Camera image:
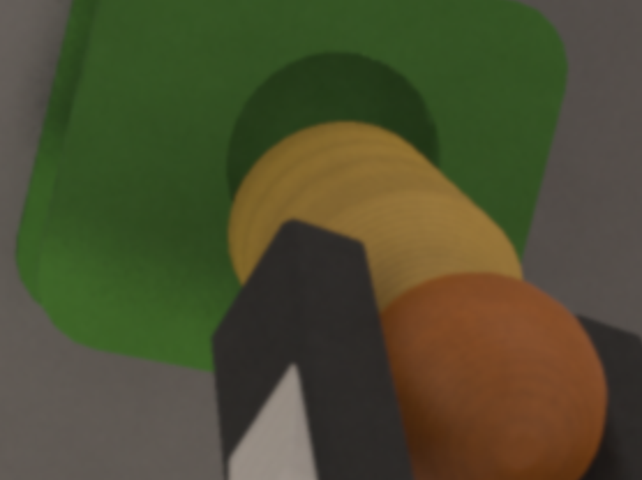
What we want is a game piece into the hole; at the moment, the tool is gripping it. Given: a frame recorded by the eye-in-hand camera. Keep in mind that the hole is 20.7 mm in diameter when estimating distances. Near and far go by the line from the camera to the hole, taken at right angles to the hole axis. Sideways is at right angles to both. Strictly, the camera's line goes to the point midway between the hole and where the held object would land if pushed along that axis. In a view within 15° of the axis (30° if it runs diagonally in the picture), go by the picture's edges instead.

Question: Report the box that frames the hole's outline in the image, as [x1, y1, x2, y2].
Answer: [227, 51, 439, 272]
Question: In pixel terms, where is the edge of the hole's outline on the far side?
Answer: [428, 207]
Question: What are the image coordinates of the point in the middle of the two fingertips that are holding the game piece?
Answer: [425, 337]
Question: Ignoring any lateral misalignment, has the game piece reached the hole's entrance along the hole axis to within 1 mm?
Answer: no
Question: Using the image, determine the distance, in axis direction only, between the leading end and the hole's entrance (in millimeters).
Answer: 9.0 mm
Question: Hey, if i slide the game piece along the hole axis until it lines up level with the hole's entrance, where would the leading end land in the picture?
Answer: [302, 209]
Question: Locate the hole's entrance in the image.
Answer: [334, 162]
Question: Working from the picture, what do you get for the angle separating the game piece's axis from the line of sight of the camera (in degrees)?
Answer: 25°
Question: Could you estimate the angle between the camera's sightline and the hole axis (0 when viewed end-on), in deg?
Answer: 21°
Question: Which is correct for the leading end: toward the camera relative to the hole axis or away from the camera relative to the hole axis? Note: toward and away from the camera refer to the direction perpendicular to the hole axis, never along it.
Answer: toward
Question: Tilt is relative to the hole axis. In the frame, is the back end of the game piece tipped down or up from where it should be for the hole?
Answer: down
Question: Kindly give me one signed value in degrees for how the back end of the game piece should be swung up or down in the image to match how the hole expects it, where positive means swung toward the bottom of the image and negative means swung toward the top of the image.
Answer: -10°
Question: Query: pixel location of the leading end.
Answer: [334, 226]
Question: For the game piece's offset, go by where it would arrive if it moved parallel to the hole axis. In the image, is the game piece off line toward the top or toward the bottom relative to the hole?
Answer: Toward the bottom
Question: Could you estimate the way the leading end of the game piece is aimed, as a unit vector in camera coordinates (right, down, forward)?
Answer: [-0.14, -0.28, 0.95]
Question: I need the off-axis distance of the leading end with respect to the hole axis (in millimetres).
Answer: 5.2 mm
